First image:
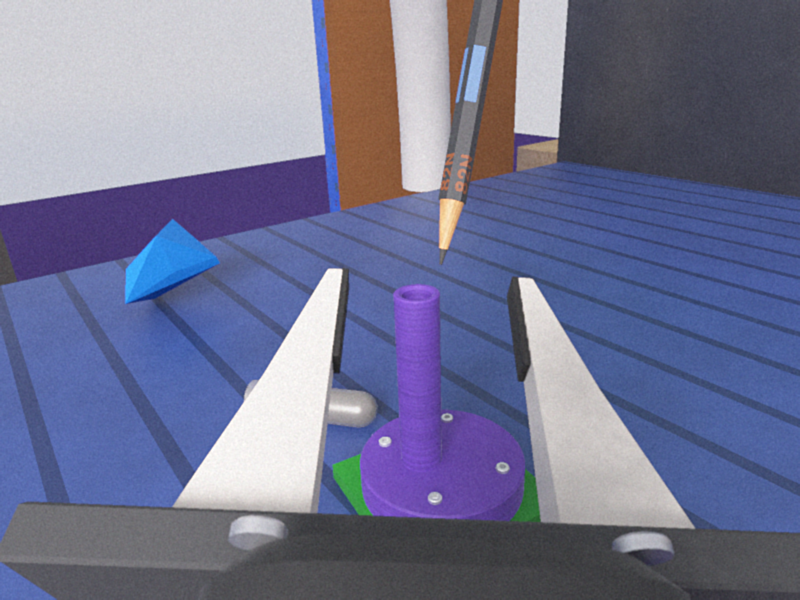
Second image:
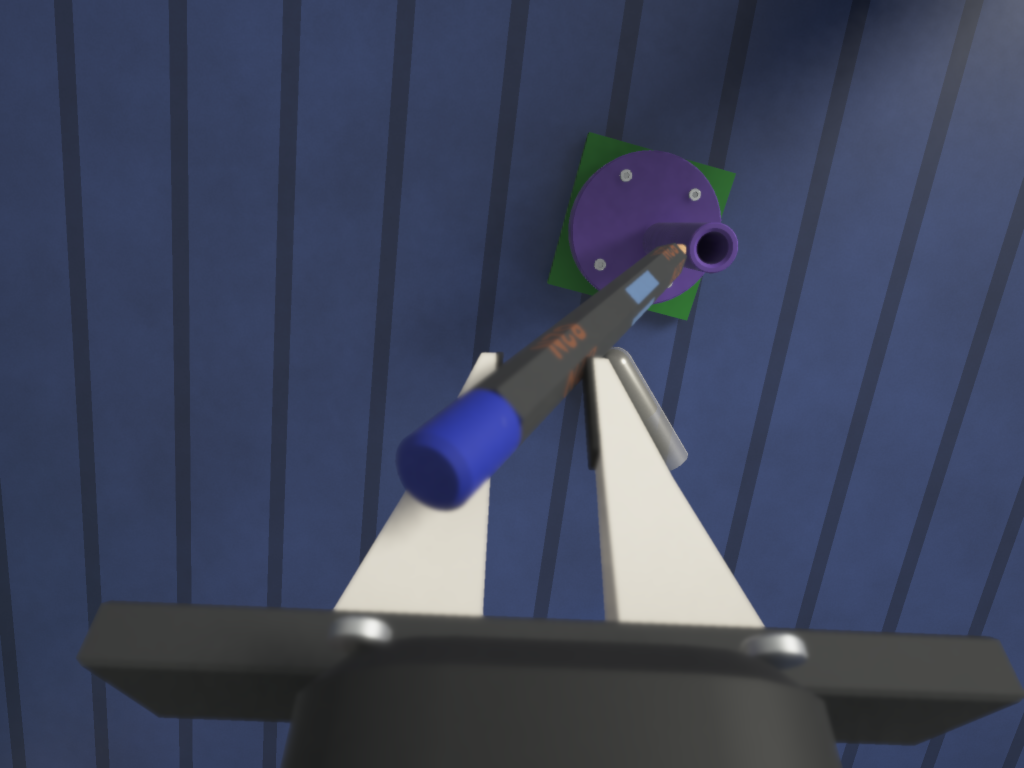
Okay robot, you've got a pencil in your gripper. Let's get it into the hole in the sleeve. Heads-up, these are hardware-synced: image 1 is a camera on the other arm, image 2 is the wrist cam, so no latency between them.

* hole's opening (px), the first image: (416, 292)
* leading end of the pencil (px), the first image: (440, 264)
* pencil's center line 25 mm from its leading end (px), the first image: (454, 190)
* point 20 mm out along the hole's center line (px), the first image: (414, 234)
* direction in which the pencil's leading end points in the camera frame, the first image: [-0.18, 0.98, 0.01]
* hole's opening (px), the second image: (713, 248)
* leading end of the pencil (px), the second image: (684, 246)
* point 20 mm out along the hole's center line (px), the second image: (736, 251)
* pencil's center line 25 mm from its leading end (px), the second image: (666, 262)
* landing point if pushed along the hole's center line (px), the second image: (678, 245)
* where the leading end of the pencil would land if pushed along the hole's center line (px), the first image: (440, 283)
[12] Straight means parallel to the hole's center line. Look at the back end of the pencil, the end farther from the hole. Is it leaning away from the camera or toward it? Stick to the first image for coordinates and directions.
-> Away
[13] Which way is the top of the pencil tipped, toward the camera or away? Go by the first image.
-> away
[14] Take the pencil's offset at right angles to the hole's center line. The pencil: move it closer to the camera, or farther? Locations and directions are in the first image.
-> Closer
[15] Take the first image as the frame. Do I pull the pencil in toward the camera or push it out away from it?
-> Pull it in toward the camera, 7 mm.
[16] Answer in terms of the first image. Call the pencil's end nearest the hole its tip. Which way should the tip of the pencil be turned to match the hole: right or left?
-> Right
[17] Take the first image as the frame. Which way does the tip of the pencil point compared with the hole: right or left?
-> Left
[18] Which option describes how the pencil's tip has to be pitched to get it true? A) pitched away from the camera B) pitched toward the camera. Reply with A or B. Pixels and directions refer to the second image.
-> B
